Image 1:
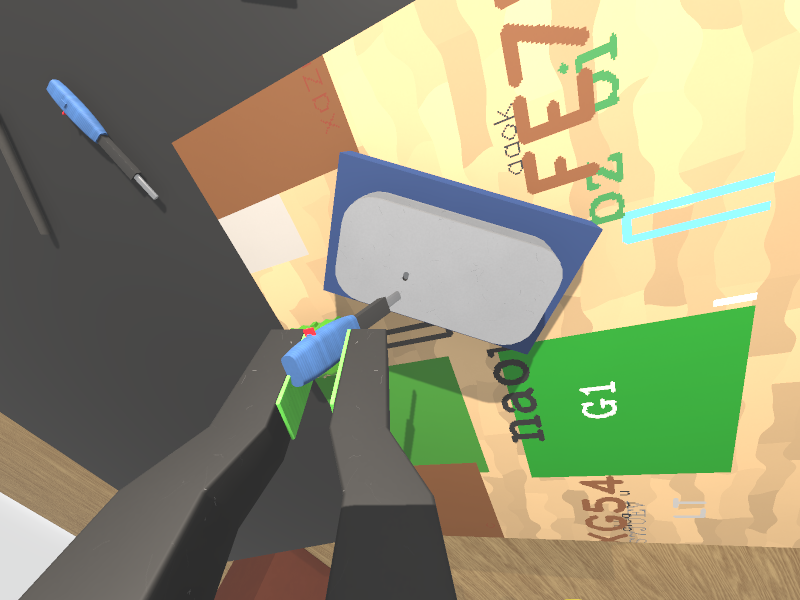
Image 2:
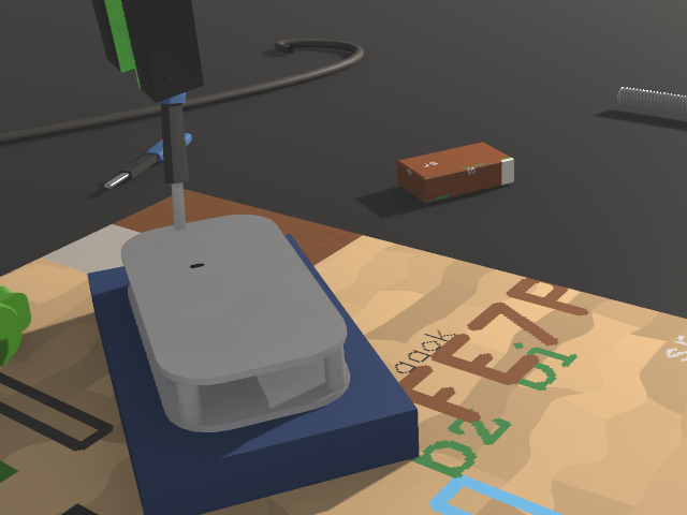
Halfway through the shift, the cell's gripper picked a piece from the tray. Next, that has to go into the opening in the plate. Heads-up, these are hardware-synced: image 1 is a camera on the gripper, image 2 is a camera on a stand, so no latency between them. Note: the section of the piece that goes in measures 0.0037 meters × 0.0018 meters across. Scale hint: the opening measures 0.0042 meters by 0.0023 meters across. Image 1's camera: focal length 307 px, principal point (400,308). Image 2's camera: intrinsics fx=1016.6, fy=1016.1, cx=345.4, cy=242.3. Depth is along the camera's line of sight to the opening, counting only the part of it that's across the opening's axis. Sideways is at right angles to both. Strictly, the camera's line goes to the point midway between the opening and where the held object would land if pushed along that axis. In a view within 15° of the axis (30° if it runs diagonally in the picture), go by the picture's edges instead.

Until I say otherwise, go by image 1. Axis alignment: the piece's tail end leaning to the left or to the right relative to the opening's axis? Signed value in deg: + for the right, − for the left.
-14
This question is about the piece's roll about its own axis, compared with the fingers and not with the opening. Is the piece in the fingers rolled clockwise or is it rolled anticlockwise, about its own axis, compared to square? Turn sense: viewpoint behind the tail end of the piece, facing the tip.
anticlockwise
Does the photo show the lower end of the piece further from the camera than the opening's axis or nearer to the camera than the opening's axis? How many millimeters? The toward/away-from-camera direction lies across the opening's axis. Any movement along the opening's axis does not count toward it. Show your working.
Image 1: tip at (398,295), opening at (405,276)
Image 2: tip at (180,229), opening at (197,265)
Let g be the gap along the axis, d the offset away from image 1's camera, and s the offset to the right in image 1
s ≈ 0.4 mm
In image 1 it looks 8.0 mm out along the axis: 0.43 g + 0.9 d = 8.0
In image 2 it looks 10.6 mm out along the axis: 0.9 g - 0.43 s = 10.6
Solving: g = 12.0 mm, d = 3.2 mm
Answer: 3.2 mm further
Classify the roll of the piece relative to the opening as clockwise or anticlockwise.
anticlockwise
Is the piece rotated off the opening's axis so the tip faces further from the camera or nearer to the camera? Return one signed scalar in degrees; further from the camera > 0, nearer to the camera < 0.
+4
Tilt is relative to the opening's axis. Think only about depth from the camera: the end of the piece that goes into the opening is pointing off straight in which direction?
Away from the camera
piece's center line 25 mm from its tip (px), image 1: (368,316)
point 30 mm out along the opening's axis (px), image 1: (390,310)
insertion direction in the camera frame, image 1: [0.20, -0.49, 0.85]
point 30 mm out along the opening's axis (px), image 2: (183,166)
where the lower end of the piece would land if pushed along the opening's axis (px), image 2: (185,267)
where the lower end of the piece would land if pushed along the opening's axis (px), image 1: (403,282)
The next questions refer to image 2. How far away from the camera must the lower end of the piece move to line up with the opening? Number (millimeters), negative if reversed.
+0.4
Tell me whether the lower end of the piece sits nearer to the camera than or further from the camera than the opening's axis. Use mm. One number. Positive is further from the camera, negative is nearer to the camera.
-0.4
